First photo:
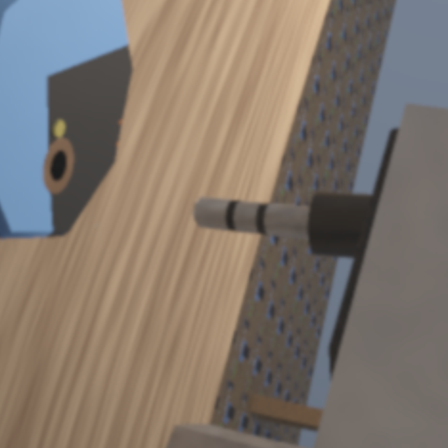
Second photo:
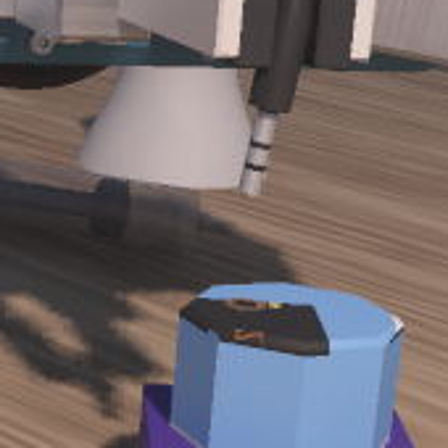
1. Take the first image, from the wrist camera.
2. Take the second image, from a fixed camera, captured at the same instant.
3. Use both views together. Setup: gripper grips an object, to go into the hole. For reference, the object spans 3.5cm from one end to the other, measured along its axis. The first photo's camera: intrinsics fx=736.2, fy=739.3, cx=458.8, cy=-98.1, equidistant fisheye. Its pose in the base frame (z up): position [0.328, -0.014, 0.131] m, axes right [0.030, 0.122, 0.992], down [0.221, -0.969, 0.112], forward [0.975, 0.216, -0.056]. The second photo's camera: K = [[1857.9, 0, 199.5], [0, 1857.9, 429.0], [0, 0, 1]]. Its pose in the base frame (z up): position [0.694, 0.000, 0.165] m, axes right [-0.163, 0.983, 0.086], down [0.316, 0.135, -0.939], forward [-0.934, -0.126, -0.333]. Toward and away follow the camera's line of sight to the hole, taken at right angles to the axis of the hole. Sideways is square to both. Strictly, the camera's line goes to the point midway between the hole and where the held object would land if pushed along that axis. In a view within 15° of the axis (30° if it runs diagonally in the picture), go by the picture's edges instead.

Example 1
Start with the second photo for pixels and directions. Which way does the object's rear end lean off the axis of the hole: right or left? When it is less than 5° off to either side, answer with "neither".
right
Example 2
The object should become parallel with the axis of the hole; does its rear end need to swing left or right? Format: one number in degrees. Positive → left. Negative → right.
8
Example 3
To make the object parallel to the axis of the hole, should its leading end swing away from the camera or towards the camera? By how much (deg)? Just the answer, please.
away, 4°
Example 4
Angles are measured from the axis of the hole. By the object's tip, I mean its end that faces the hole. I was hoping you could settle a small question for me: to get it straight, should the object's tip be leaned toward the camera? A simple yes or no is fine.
No
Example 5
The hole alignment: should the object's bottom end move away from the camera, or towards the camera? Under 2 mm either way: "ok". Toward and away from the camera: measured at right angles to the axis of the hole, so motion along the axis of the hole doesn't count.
ok
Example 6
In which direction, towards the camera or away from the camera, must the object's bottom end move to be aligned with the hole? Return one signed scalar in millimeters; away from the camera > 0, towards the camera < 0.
1
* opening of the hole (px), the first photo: (58, 165)
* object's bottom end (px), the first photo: (197, 211)
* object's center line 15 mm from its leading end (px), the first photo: (326, 223)
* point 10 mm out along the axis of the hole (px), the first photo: (131, 186)
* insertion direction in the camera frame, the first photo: [-0.99, -0.11, 0.06]
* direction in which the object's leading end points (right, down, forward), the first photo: [-0.99, 0.03, 0.11]
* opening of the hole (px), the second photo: (245, 304)
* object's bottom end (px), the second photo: (248, 195)
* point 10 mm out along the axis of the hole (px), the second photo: (251, 244)
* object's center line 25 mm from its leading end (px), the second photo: (285, 38)
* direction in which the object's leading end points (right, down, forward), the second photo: [-0.22, 0.94, 0.26]
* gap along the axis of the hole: 18 mm
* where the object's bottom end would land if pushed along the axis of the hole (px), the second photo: (237, 304)
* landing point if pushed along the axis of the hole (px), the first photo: (60, 174)
